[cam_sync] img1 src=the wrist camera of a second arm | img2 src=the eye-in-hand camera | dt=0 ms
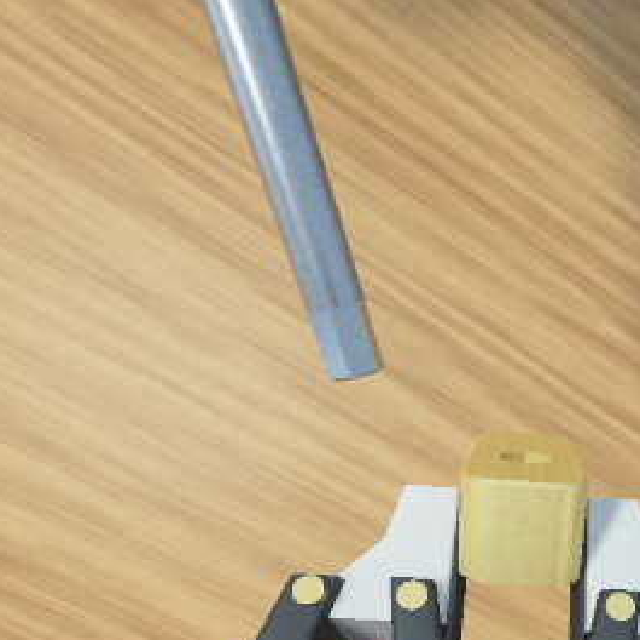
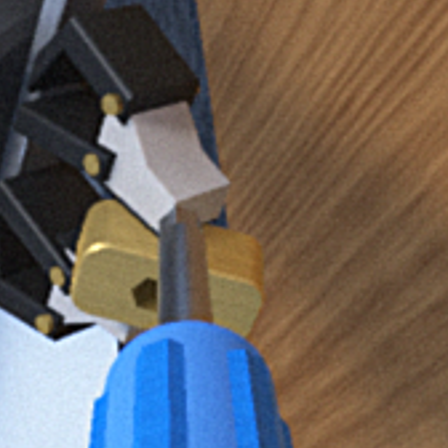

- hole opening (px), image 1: (525,457)
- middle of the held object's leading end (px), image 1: (359,376)
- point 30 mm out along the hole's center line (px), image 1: (537,257)
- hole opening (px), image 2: (153,295)
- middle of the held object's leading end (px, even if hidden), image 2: (180,226)
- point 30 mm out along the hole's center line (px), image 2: (145,396)
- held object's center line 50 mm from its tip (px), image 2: (186,343)
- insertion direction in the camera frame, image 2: [0.05, -0.64, 0.76]
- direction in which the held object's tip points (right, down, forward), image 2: [0.00, -0.41, 0.91]
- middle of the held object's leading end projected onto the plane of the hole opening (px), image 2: (182,192)
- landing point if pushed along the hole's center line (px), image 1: (362,447)

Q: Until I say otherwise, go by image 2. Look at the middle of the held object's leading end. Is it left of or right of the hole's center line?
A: right

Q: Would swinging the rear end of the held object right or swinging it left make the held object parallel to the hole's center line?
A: left

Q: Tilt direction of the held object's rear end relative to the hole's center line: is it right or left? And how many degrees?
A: right, 2°

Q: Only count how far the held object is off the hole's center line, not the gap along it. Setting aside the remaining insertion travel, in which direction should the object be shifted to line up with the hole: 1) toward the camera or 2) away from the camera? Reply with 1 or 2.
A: 2

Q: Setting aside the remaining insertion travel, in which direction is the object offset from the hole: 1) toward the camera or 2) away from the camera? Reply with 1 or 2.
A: 1

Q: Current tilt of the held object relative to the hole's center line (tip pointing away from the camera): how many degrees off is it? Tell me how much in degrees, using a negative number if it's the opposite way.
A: +16

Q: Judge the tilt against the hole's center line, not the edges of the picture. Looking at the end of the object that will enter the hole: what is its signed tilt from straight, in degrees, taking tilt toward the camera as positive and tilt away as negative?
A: -16°
